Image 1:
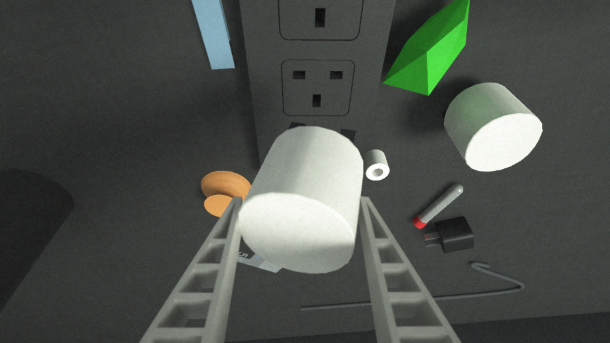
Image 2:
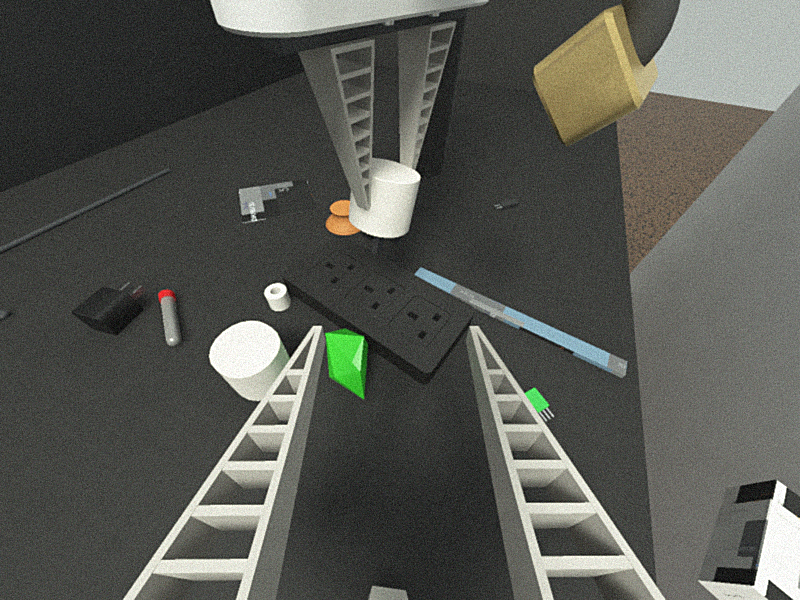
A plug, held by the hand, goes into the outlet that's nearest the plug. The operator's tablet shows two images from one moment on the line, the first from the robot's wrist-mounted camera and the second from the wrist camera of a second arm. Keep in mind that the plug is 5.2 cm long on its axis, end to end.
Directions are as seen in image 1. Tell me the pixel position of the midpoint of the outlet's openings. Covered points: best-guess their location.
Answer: (317, 89)

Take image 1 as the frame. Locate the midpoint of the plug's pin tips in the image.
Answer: (322, 146)

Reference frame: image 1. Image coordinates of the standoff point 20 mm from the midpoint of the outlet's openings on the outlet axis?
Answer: (318, 107)

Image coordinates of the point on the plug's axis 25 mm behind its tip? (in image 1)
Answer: (310, 183)

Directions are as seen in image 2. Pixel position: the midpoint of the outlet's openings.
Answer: (375, 292)

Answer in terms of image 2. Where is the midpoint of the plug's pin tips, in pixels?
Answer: (376, 242)

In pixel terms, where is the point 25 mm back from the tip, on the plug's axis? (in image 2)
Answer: (381, 210)

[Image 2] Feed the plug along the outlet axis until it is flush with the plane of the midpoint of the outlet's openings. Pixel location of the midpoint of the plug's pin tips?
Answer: (377, 294)

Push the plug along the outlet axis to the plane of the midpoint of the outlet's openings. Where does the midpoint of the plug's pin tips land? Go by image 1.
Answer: (317, 86)

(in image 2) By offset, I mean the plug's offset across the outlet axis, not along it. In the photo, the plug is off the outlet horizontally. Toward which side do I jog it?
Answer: The left side

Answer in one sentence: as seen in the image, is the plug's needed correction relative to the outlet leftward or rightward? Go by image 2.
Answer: Its needed correction is leftward.

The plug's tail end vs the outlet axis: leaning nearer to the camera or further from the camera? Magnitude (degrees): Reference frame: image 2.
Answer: 10° further

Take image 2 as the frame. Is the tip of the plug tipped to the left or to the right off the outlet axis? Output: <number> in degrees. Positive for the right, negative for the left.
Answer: -9

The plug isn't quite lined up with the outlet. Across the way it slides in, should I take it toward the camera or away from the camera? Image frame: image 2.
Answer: away

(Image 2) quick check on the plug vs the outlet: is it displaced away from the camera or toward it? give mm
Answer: toward the camera, 2 mm

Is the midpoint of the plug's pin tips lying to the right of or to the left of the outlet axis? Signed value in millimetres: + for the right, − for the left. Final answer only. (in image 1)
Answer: 0

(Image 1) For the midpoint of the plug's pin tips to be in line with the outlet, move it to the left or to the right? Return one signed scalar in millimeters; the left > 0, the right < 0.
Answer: 0

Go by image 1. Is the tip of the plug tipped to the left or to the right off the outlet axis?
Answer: Right

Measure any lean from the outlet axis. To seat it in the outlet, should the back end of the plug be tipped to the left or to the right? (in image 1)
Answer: right
